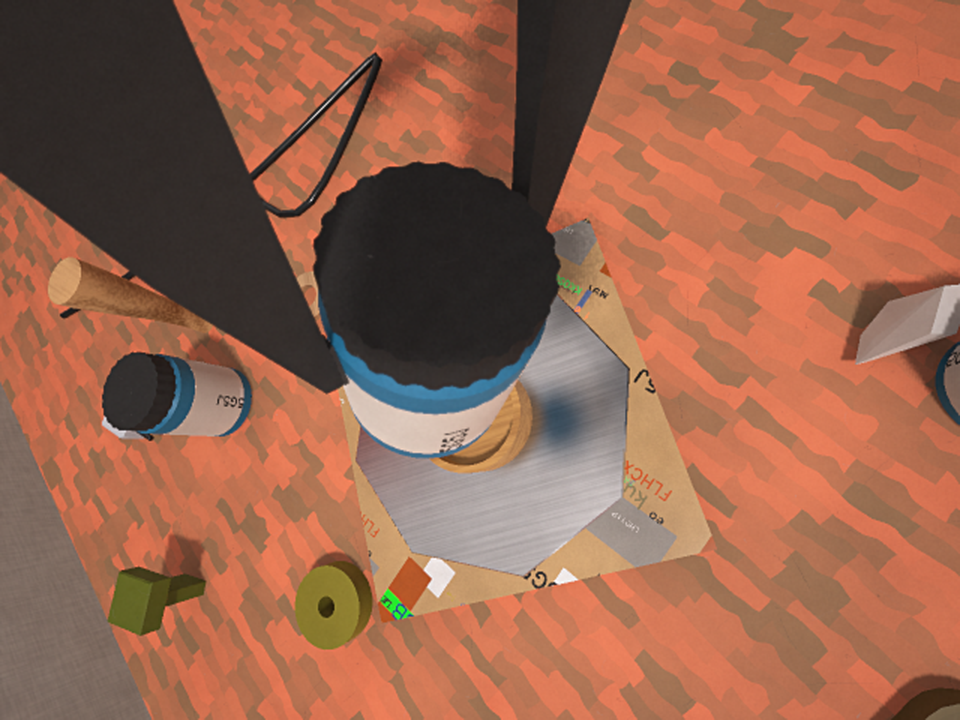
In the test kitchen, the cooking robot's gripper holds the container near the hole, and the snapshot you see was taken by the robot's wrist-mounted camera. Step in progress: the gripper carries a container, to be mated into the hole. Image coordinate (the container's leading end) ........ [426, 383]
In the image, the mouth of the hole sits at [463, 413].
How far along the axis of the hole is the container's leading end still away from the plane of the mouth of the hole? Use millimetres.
83 mm

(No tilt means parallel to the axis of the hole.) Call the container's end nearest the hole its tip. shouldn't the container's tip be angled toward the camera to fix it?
yes

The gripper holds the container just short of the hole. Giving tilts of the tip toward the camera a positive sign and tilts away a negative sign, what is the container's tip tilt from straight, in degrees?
-24°

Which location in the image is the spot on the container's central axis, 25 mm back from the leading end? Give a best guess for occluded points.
[430, 352]

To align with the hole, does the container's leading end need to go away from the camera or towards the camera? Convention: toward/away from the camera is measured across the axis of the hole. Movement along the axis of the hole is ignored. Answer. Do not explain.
Away

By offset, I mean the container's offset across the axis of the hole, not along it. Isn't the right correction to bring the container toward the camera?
No

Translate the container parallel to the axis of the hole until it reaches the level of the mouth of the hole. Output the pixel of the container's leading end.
[500, 406]

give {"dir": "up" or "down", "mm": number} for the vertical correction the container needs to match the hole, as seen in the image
{"dir": "down", "mm": 8}

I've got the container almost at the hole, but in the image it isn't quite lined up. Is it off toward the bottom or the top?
top

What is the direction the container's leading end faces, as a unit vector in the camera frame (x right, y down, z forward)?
[-0.14, 0.40, 0.90]

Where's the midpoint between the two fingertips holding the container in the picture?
[434, 321]

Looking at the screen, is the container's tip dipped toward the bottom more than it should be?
Yes

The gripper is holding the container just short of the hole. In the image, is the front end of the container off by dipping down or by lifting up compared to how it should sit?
down

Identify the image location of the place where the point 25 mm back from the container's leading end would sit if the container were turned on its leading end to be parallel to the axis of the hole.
[388, 371]

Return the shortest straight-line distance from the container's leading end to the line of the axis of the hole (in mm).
20
